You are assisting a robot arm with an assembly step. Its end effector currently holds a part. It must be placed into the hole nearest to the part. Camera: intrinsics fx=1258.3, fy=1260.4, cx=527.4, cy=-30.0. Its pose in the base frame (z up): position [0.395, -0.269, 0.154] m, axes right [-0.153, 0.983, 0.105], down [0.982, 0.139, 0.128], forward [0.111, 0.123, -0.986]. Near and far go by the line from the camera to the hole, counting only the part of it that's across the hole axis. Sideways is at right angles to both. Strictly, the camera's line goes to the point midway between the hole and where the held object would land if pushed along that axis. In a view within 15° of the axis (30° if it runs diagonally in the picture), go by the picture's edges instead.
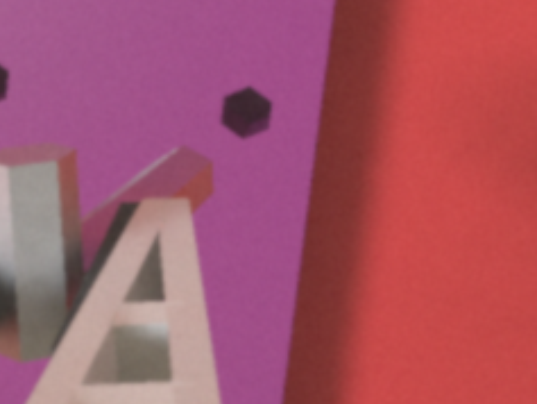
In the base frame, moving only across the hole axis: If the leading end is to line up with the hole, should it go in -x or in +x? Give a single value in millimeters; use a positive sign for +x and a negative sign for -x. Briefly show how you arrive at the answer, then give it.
Move right ≈ 2.5 mm, along [0.33, 0.94, 0.00]
Move away from the camera ≈ -0.5 mm, along [0.94, -0.33, 0.00]
x: 2.5 × 0.33 + -0.5 × 0.94 = 0.4 mm
So: +0.4
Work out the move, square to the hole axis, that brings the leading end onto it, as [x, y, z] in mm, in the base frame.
[0.4, 2.6, 0.0]
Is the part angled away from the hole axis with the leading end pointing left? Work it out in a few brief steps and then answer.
Leading end at (186, 175)
30 mm back along its center line: (46, 295)
If it were straight, that would be at (119, 294)
The difference has a component of 65.0 px left
At about 13.97 px/mm, that's 65.0 / 13.97 = 4.7 mm
Its rear end leans asin(4.7 / 30) = 9° that way, so its leading end points right
So: no
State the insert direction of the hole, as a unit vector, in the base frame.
[0.00, 0.00, -1.00]
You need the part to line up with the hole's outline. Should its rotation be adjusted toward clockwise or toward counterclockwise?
It should be adjusted toward clockwise.
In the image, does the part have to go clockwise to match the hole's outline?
Yes.
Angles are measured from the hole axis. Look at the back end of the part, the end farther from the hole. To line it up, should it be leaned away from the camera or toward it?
Toward it
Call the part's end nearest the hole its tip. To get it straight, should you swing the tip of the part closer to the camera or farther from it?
farther
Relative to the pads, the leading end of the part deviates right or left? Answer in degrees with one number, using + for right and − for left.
+8
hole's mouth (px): (246, 112)
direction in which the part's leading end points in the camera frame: [0.07, -0.13, 0.99]
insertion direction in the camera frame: [-0.10, -0.13, 0.99]
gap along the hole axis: 28.1 mm
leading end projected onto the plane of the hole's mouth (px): (225, 107)
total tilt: 10 degrees
